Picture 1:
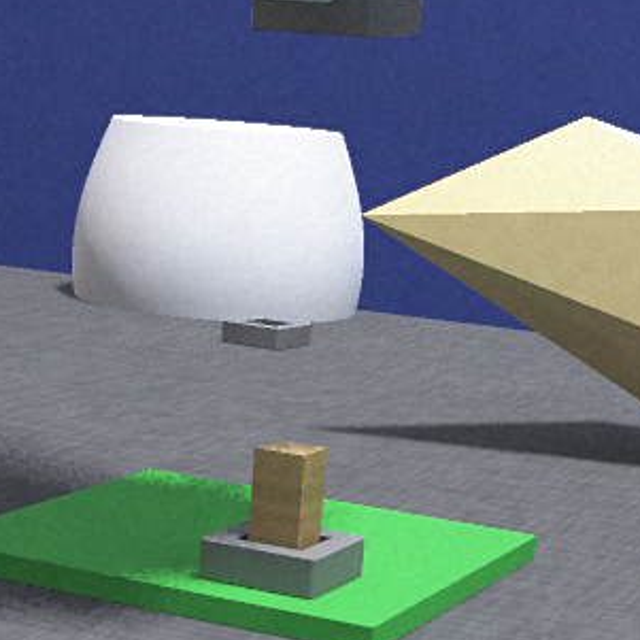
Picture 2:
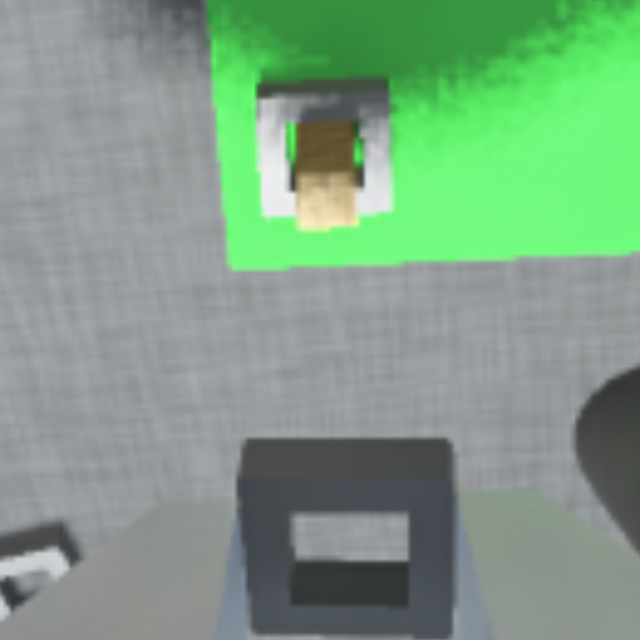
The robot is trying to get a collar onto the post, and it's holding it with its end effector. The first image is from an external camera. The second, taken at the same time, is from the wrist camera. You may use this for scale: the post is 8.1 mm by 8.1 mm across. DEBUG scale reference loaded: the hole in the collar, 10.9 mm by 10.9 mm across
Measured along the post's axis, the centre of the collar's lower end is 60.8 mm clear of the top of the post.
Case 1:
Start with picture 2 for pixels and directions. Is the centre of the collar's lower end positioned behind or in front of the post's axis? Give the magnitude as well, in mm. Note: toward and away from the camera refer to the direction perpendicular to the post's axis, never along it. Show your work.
Picture 2: leading end at (350,516), post at (326,201)
Picture 1: leading end at (336,32), post at (291,447)
Let g be the gap along the axis, d the offset away from picture 2's camera, and s the offset to the right in picture 2
s ≈ 1.3 mm
In picture 2 it looks 29.3 mm out along the axis: 0.46 g + 0.89 d - 0.01 s = 29.3
In picture 1 it looks 59.9 mm out along the axis: 0.98 g - 0.08 d + 0.17 s = 59.9
Solving: g = 61.0 mm, d = 1.4 mm
Final answer: behind, 1.4 mm
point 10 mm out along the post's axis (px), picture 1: (296,381)
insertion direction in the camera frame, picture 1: [-0.08, 0.99, 0.15]
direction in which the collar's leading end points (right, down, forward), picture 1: [-0.05, 0.98, 0.21]
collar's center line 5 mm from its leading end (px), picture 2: (348,553)
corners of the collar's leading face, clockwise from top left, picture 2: (242,435), (453,436), (451,593), (256,588)
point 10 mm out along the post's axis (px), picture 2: (327,237)
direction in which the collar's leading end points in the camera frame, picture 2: [0.11, -0.52, 0.85]
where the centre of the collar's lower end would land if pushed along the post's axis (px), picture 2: (336,210)
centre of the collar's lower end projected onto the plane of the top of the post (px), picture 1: (303,448)
